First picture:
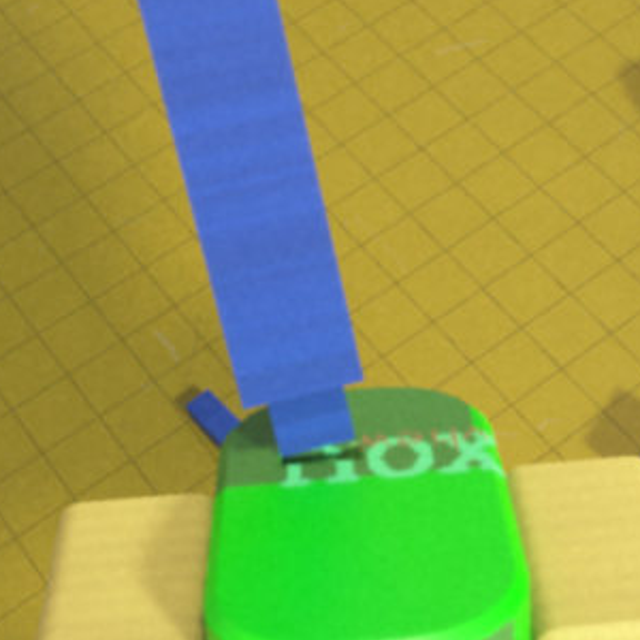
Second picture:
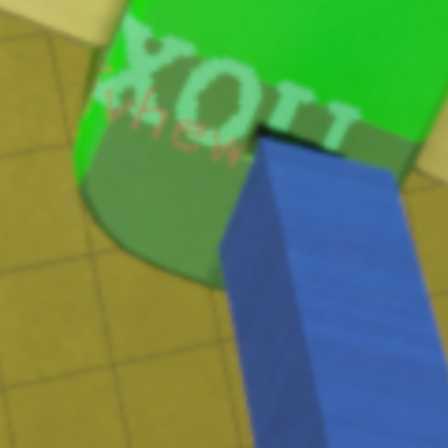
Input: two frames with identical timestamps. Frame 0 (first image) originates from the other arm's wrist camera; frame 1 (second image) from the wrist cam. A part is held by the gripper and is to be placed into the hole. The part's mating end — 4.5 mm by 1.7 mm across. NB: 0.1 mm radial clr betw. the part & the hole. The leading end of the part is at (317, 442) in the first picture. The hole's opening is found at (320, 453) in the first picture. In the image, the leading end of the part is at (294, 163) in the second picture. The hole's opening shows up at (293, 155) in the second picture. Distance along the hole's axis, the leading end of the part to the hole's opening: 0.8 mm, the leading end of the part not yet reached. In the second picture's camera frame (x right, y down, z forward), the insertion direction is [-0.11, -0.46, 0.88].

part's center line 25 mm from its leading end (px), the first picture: (219, 36)
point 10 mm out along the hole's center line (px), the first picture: (307, 298)
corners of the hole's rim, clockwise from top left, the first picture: (280, 449), (358, 442), (359, 457), (280, 464)
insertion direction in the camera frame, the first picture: [0.03, 0.94, 0.34]
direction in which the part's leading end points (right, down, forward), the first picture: [0.18, 0.92, 0.34]
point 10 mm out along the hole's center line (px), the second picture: (291, 246)
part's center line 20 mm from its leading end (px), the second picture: (345, 382)
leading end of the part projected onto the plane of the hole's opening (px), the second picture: (294, 156)
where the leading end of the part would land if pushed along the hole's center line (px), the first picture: (318, 453)
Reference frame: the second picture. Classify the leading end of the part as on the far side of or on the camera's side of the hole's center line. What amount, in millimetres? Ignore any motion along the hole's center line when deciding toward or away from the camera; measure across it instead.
0.0 mm
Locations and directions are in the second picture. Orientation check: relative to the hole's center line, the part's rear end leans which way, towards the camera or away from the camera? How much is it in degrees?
away, 3.9°
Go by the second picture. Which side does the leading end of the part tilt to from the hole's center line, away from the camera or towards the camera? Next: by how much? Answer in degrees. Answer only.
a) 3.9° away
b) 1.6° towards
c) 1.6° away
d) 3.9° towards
d
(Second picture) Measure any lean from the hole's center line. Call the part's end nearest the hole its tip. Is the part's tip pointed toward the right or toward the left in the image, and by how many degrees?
Toward the left, 7.2°
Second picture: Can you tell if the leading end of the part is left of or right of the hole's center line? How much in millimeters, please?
right, 0.1 mm
